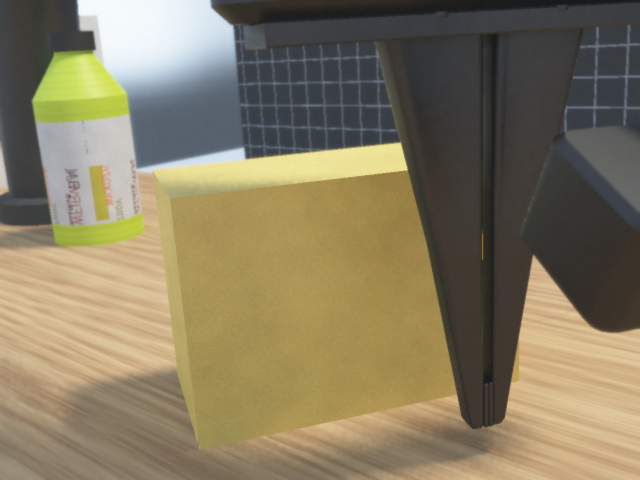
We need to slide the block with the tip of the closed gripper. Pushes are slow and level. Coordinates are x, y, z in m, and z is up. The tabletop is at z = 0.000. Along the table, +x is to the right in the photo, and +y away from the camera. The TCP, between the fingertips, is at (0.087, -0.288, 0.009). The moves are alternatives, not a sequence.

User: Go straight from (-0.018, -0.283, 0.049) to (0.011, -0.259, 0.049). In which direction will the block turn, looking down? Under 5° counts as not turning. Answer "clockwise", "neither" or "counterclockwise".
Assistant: neither

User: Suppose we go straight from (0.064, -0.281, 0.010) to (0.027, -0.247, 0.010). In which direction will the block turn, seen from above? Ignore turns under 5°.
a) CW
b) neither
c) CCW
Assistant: a

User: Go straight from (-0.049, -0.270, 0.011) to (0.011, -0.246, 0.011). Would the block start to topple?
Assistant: No

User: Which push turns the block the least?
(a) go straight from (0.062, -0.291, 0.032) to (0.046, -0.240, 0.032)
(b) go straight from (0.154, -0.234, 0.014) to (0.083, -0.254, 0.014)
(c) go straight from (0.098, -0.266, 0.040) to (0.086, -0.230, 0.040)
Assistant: (a)

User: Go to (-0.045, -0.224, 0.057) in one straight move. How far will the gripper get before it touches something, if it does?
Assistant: About 0.048 m

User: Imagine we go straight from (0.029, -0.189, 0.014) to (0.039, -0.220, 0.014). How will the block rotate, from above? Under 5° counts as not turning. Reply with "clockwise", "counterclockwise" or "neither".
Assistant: neither

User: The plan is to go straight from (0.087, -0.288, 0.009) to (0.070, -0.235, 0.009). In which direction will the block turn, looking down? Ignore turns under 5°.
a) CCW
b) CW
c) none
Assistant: a

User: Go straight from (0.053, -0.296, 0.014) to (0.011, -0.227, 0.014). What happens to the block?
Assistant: It slides, and turns clockwise by about 35° (seen from above).

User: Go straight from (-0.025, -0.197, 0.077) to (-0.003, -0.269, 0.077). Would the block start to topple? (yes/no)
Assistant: no

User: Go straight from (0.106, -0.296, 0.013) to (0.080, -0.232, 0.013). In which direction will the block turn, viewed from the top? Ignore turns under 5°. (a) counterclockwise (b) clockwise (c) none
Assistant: a

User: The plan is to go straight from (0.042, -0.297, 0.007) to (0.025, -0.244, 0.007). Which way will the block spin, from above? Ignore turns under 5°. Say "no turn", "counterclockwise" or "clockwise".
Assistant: clockwise

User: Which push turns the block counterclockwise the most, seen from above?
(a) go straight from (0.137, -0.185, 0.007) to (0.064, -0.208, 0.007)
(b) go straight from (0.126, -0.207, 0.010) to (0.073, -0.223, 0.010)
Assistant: (a)
